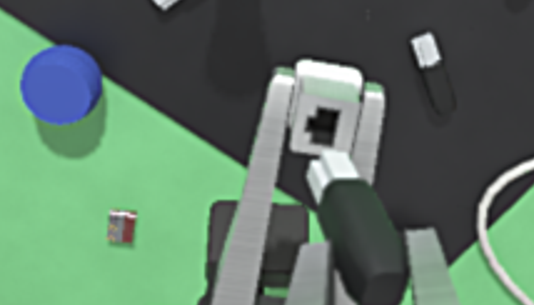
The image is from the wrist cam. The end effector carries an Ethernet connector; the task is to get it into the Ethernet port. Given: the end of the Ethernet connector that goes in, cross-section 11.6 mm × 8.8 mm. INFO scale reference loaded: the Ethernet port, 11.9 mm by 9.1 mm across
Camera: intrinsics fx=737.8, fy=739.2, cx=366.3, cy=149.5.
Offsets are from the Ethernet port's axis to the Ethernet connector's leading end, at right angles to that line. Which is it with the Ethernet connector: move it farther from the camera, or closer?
Move it closer to the camera, 3 mm.
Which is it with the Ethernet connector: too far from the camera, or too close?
Too far from the camera, 3 mm.
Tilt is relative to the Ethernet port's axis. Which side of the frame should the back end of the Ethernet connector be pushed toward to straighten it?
Left
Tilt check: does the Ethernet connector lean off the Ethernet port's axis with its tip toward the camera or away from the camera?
toward
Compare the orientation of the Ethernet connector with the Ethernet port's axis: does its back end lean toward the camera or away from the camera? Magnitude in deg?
6° away
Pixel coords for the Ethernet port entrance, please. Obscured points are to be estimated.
(325, 127)
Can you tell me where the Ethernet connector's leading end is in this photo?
(328, 169)
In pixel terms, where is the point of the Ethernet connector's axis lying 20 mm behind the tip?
(348, 213)
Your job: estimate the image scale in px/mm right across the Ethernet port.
3.5
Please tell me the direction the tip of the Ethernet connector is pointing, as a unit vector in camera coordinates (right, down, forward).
[-0.29, -0.51, 0.81]
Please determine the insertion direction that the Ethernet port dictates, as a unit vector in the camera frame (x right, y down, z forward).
[-0.06, -0.45, 0.89]
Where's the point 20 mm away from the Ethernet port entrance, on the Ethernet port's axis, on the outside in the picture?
(326, 158)
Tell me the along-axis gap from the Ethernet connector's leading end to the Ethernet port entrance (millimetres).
20
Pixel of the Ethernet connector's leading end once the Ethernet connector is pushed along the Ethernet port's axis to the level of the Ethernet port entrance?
(327, 137)
